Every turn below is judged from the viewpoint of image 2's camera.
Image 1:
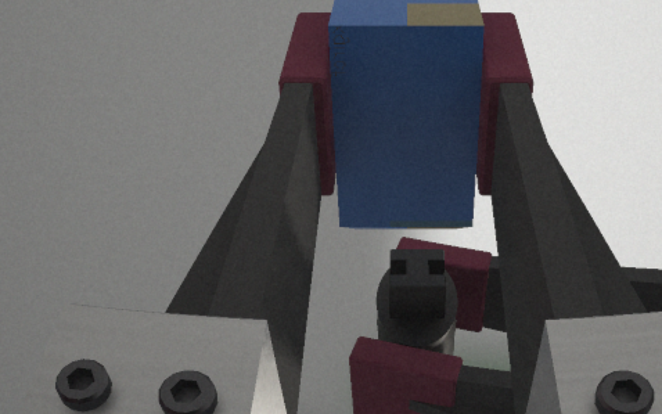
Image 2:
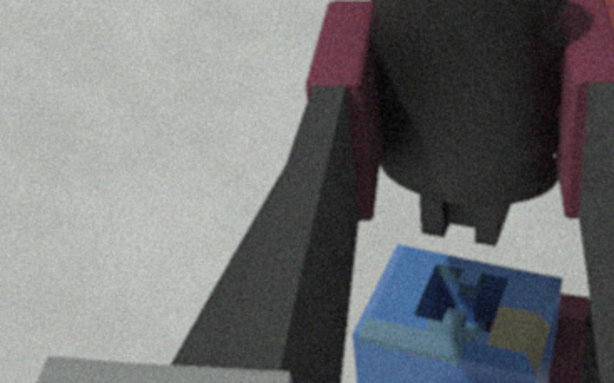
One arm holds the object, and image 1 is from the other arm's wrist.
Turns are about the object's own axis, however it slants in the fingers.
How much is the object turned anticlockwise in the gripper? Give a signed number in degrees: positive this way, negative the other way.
-15

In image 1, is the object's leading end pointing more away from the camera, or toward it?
Toward
